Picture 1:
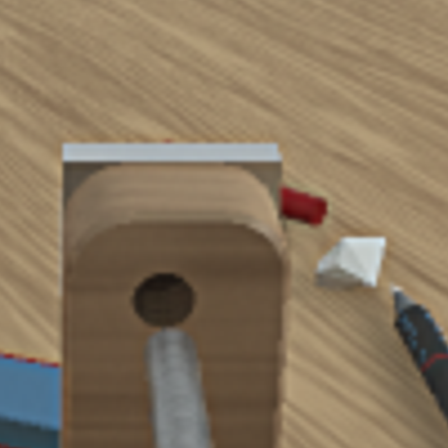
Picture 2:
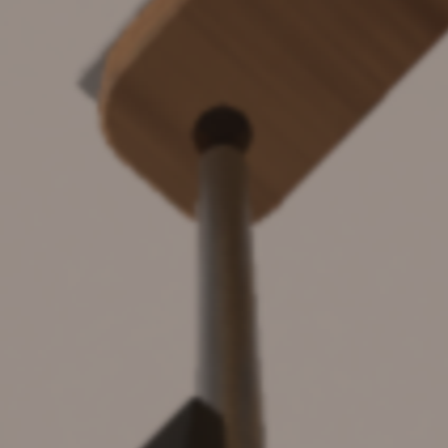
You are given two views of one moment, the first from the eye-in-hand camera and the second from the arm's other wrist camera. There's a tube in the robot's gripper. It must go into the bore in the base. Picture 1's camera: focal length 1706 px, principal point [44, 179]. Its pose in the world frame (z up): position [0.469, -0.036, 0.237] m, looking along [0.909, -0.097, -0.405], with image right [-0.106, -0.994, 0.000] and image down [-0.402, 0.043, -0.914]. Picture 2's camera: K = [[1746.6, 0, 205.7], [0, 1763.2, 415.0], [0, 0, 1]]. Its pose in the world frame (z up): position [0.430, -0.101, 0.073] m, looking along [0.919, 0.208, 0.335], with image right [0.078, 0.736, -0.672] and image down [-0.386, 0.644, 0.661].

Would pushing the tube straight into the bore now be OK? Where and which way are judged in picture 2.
Yes. It's lined up and straight, so slide it straight in.
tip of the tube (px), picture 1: [170, 351]
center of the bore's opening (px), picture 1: [163, 300]
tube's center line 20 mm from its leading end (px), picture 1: [181, 436]
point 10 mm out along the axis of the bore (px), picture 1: [168, 336]
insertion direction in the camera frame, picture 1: [0.00, -0.40, 0.91]
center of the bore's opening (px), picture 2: [222, 134]
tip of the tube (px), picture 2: [223, 169]
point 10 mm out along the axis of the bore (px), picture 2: [223, 157]
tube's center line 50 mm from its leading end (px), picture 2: [227, 322]
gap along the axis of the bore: 1.43 cm
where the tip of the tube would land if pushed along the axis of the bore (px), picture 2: [222, 136]
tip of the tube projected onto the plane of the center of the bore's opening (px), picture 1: [163, 299]

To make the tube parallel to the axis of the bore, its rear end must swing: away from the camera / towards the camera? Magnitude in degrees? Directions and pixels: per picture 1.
0 degrees
